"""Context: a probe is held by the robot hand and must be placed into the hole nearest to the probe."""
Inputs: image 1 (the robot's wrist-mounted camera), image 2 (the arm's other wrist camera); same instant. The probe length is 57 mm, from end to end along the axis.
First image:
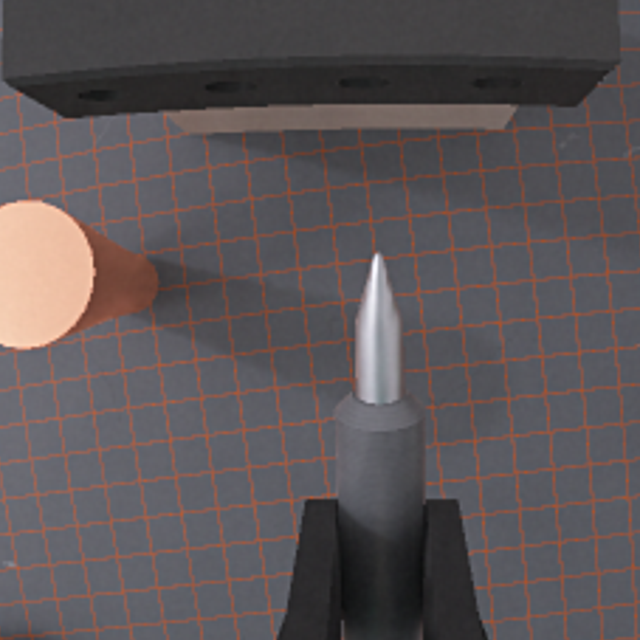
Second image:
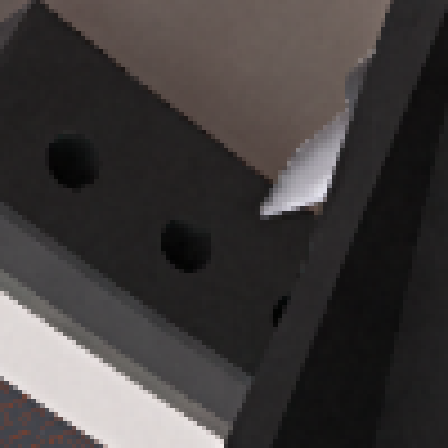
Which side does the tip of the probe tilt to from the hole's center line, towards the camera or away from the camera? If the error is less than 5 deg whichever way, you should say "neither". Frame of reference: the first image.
Towards

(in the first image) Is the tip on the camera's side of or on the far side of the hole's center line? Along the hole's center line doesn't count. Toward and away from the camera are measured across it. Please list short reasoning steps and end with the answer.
The first image: tip at (378, 253), hole at (363, 83)
The second image: tip at (262, 212), hole at (186, 244)
Let g be the gap along the axis, d the offset away from the first image's camera, and s the offset to the right in the first image
s ≈ 1.3 mm
In the first image it looks 17.8 mm out along the axis: 0.97 g + 0.22 d = 17.8
In the second image it looks -0.4 mm across the axis (down is positive): -0.61 d - 0.79 s = -0.4
Solving: g = 18.6 mm, d = -1.0 mm
Answer: Camera's side

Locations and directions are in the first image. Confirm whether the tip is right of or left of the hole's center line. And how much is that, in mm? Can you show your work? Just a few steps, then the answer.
Tip at (378, 253), hole at (363, 83)
Gap along the axis ≈ 18.5 mm
Pushed straight in, it lands at (376, 80)
Its miss has a component of 12.9 px right
Scale that way ≈ 9.58 px/mm
Offset = 12.9 / 9.58 = 1.3 mm
Answer: Right, 1.3 mm
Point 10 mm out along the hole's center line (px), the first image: (364, 174)
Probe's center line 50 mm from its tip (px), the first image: (382, 636)
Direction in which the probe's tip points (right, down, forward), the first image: [-0.02, -0.85, -0.52]
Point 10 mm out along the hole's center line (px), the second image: (234, 227)
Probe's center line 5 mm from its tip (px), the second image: (296, 187)
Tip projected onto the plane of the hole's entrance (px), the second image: (171, 245)
